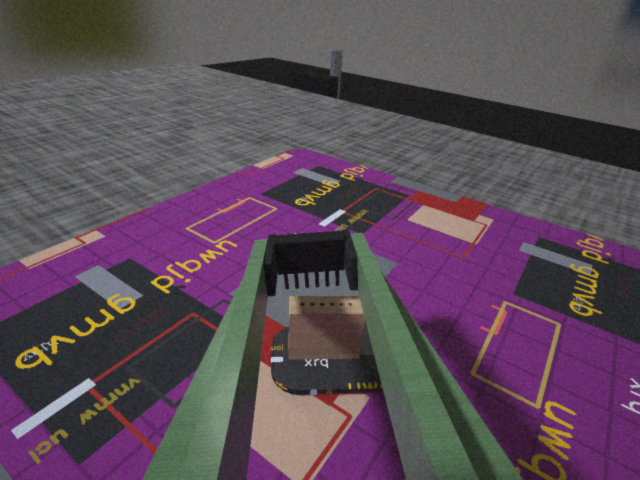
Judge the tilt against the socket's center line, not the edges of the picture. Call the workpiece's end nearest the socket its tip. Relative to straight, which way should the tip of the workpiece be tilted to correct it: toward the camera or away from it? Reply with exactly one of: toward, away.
toward

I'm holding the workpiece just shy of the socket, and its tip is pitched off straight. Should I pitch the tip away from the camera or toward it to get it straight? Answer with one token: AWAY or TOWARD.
TOWARD

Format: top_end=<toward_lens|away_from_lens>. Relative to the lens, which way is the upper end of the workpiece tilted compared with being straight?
top_end=toward_lens

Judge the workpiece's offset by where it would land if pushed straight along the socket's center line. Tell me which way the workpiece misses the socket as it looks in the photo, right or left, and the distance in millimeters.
Left, 5.6 millimeters

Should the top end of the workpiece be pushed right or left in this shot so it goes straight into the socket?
Right.

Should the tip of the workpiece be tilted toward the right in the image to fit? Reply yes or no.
no
